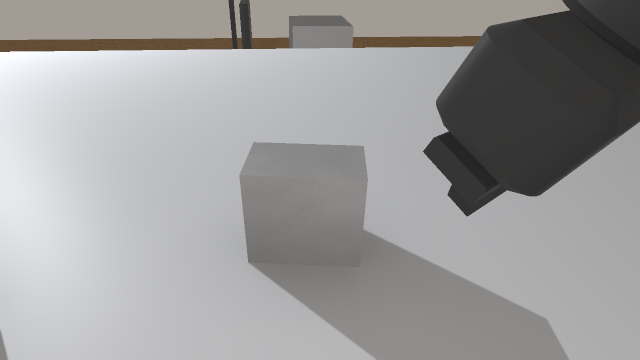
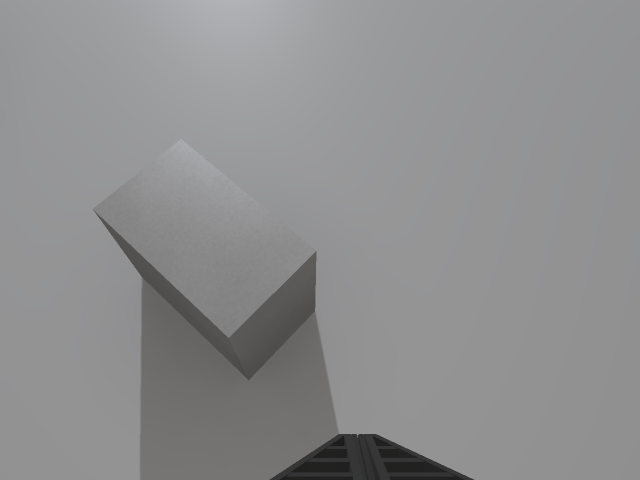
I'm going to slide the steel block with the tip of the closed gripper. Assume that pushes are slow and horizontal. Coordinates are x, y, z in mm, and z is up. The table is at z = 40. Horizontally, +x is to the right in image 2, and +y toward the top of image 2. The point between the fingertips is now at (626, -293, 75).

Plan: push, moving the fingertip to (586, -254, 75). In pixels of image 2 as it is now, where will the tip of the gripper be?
(189, 286)

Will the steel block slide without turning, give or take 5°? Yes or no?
No

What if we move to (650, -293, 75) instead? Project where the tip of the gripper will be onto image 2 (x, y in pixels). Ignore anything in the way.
(468, 459)

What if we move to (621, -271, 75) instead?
(331, 354)

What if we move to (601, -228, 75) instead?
(255, 198)
